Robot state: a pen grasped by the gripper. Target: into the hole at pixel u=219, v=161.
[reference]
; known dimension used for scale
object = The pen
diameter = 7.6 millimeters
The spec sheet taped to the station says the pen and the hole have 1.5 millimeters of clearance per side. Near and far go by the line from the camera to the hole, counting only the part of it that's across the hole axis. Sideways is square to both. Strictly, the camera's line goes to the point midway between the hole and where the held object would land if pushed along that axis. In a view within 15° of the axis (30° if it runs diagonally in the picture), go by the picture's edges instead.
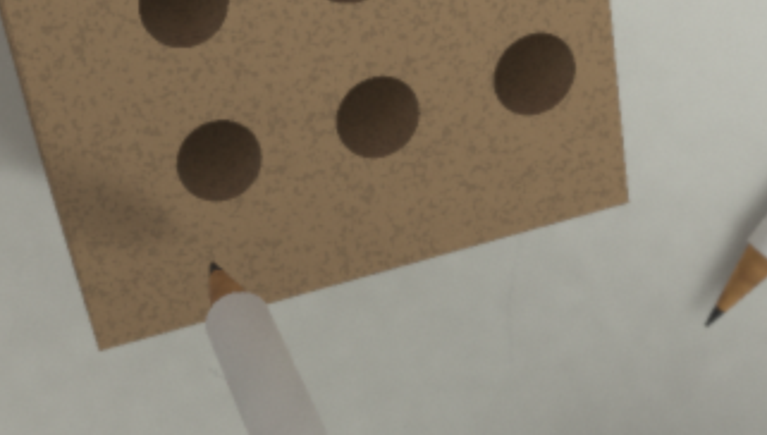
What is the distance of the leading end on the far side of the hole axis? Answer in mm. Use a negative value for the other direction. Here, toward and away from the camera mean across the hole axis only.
9
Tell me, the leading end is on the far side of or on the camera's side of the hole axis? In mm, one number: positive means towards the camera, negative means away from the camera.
-9
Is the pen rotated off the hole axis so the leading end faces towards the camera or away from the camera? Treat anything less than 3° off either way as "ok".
ok
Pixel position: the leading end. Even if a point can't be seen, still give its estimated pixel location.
x=212, y=264
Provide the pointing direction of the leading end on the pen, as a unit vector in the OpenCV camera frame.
[-0.22, -0.53, 0.82]
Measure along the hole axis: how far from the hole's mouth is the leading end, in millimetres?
6 mm
